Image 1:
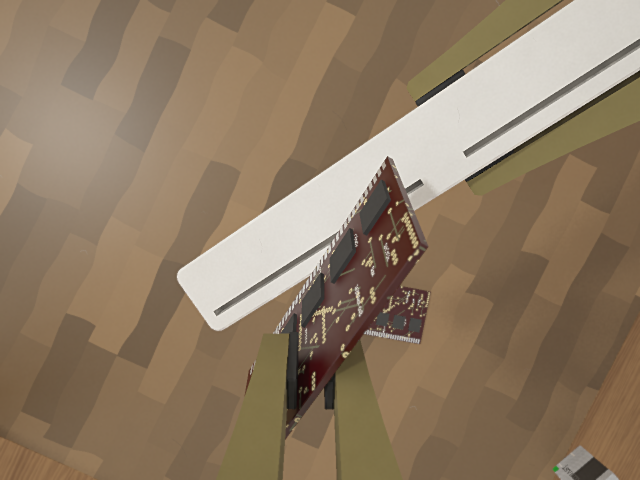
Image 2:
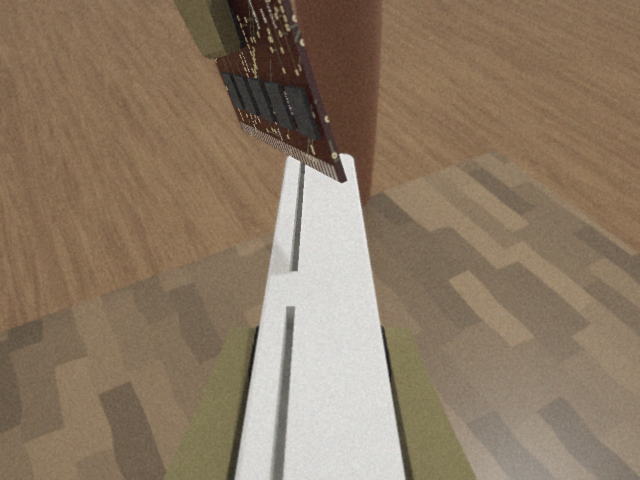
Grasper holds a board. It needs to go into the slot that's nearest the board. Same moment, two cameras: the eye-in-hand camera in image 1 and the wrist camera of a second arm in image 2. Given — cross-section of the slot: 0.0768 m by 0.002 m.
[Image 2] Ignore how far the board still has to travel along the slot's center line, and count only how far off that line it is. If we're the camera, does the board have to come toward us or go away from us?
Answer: away from us

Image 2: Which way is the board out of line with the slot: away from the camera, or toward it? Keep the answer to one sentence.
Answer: It is out of line toward the camera.

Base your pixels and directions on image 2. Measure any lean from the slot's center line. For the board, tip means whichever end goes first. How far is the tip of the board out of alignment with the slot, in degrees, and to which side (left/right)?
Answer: 18 degrees, right

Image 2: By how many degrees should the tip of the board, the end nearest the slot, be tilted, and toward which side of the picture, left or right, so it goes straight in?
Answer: 18° to the left

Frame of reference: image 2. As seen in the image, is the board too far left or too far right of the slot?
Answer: Too far left
